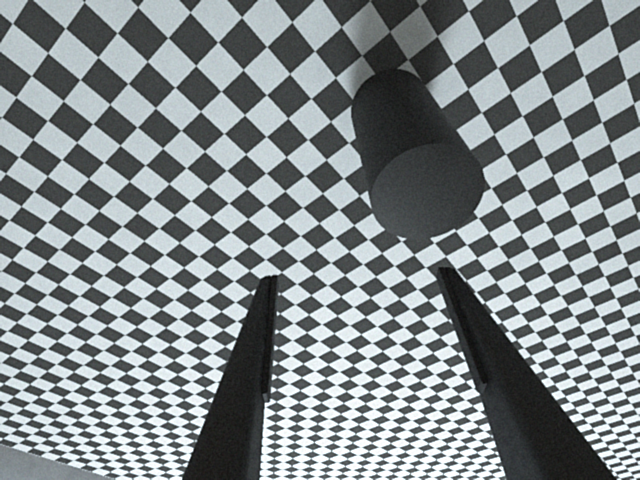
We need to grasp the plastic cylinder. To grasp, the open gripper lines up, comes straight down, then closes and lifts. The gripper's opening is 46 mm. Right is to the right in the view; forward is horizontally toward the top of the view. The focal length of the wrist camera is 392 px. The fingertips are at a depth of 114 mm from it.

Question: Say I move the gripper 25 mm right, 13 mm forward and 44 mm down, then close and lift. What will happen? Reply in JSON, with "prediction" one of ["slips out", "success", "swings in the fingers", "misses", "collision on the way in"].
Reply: {"prediction": "success"}

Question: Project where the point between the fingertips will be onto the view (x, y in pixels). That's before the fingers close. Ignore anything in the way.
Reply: (416, 159)

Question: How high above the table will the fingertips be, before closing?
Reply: 46 mm

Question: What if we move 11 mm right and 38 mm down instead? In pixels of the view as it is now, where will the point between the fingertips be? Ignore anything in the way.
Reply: (378, 202)

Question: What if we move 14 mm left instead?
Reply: (308, 277)
